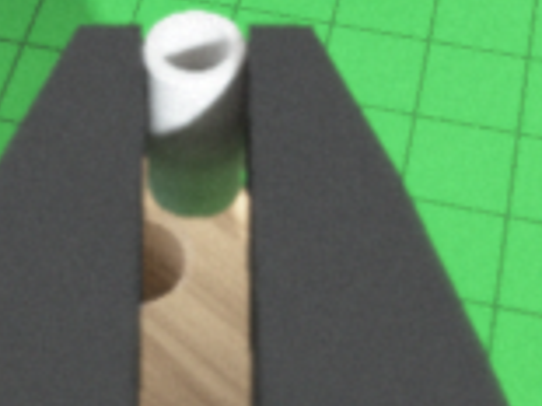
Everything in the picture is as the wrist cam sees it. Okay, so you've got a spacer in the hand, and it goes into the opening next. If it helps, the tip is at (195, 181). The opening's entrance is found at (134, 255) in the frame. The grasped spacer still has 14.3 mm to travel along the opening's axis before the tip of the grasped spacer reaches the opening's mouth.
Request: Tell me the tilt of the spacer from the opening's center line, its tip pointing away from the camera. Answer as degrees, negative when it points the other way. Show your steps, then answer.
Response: If it were straight, the spacer would be seen about 37° from end-on
It's seen about 40° from end-on
Its tail end leans 40 - 37 = 3° away from the camera, so its tip points toward the camera
Final answer: -3
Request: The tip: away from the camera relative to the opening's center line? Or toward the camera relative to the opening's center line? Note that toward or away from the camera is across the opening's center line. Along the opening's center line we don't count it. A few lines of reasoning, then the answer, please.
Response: Tip at (195, 181), opening at (134, 255)
Gap along the axis ≈ 14.3 mm
Pushed straight in, it lands at (195, 281)
Its miss has a component of 27.0 px toward the camera
Scale that way ≈ 9.56 px/mm
Offset = 27.0 / 9.56 = 2.8 mm
Final answer: toward
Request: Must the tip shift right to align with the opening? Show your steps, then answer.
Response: Tip at (195, 181), opening at (134, 255)
Gap along the axis ≈ 14.3 mm
Pushed straight in, it lands at (195, 281)
Its miss has a component of 60.0 px right
Scale that way ≈ 11.38 px/mm
Offset = 60.0 / 11.38 = 5.3 mm
Final answer: no
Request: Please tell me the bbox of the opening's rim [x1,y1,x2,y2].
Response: [83, 214, 185, 299]
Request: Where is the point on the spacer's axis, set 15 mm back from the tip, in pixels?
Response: (195, 50)
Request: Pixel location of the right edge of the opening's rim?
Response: (185, 254)
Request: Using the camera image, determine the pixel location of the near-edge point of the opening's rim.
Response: (134, 299)
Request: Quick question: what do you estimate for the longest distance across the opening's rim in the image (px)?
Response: 102 px
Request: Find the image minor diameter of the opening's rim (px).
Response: 85 px
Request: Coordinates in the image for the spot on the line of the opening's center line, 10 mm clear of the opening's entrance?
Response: (131, 187)
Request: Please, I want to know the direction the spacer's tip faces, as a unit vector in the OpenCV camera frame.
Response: [0.01, 0.73, 0.68]
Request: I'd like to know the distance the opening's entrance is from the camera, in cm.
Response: 14.8 cm
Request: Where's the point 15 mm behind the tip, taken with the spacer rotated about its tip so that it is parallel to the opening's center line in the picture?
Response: (194, 58)
